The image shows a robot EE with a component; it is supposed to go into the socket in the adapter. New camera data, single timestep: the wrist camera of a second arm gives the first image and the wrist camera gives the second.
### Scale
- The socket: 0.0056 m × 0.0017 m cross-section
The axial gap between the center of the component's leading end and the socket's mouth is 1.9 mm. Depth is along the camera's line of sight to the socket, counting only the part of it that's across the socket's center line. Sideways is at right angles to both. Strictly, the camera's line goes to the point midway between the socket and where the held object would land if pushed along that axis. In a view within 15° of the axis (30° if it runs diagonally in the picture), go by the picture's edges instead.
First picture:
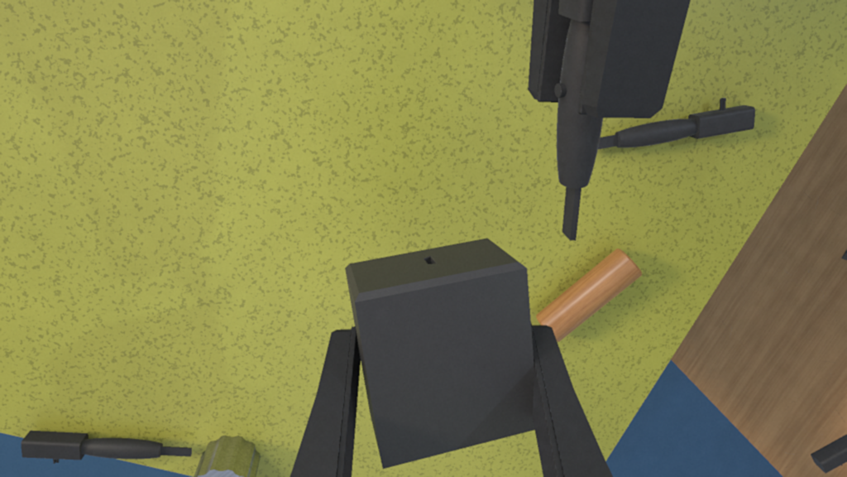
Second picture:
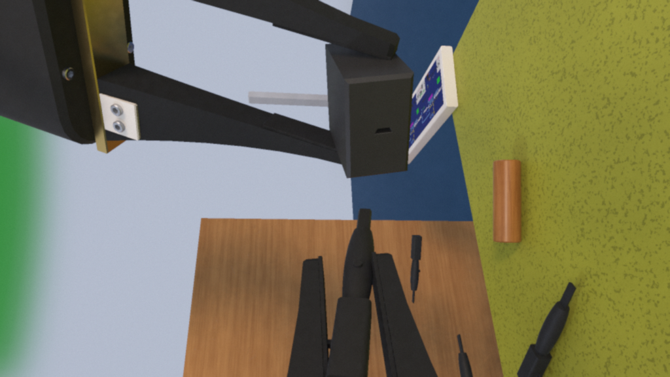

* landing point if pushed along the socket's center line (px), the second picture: [364, 206]
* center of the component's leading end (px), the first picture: [568, 235]
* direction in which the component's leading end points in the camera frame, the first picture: [0.06, 0.84, 0.54]

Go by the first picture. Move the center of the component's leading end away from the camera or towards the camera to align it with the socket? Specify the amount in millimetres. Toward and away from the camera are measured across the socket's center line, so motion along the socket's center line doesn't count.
towards, 3.3 mm

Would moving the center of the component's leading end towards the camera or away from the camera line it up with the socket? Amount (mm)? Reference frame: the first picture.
towards, 3.3 mm
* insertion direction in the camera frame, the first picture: [0.12, 0.95, 0.28]
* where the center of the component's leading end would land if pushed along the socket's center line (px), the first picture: [568, 244]
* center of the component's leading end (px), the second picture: [365, 209]

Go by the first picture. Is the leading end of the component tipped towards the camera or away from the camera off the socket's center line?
away
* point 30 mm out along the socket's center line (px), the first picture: [412, 118]
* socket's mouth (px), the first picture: [429, 260]
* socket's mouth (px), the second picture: [383, 130]
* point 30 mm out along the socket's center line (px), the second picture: [413, 180]
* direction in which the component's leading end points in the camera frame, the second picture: [0.12, -0.55, 0.82]
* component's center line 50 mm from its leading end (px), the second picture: [352, 325]
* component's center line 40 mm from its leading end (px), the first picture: [587, 41]
